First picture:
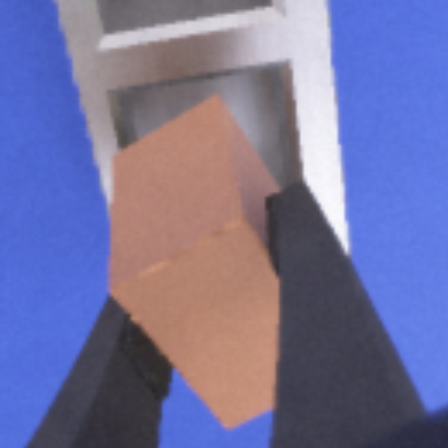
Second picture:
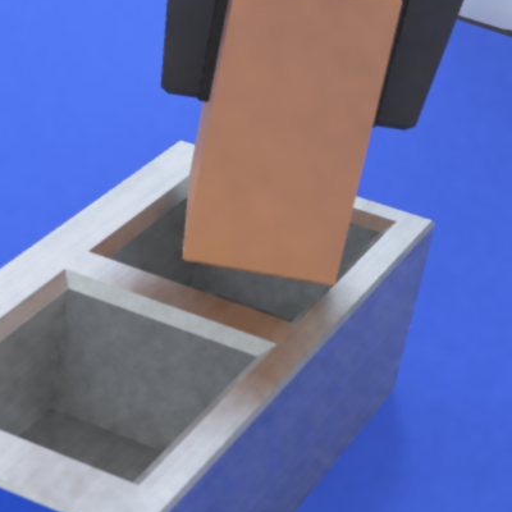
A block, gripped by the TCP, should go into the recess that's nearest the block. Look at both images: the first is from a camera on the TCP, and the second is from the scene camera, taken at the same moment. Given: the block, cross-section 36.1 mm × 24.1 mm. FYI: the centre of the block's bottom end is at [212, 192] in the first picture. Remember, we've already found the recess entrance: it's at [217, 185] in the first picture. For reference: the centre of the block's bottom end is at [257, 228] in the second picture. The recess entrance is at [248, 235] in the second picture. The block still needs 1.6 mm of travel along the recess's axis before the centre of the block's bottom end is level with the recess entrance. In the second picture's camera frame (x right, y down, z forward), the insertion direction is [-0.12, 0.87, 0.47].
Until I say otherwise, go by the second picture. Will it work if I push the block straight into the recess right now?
No. Turn the block 22 deg clockwise, as seen from its back end. Then guide it straight in.

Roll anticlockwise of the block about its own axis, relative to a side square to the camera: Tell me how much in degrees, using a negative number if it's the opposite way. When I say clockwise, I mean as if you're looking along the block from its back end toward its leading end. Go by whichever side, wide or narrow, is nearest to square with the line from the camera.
5
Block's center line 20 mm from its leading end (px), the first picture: [221, 244]
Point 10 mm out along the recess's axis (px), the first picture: [221, 208]
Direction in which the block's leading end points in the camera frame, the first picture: [-0.10, -0.56, 0.82]
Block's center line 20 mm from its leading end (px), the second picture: [281, 115]
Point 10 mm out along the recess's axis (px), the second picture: [259, 181]
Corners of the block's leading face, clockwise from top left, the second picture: [192, 176], [323, 198], [330, 285], [185, 260]
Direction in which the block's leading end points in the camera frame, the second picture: [-0.13, 0.88, 0.45]
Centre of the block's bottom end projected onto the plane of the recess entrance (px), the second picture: [256, 236]
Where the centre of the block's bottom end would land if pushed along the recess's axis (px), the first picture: [212, 188]
